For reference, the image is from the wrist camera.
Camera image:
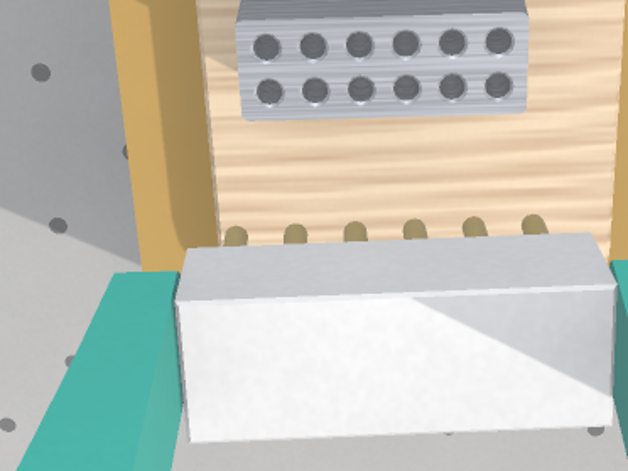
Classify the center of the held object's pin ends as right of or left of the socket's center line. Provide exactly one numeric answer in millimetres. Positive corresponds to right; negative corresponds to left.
0.0
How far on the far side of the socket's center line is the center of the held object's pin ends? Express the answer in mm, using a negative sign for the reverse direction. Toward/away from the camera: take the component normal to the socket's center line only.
0.2
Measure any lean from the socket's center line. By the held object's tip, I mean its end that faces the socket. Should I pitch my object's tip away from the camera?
No.
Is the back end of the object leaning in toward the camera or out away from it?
toward
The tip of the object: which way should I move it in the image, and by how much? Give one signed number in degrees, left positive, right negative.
-2°
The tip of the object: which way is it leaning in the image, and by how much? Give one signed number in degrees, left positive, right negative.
2°
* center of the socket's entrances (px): (382, 68)
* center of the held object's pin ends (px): (385, 259)
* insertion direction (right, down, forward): [0.00, -0.56, 0.83]
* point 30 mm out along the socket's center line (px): (384, 183)
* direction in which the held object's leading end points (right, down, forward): [-0.03, -0.42, 0.91]
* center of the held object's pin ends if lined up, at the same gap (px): (385, 256)
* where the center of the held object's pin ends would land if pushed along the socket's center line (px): (383, 70)
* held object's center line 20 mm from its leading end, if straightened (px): (387, 381)
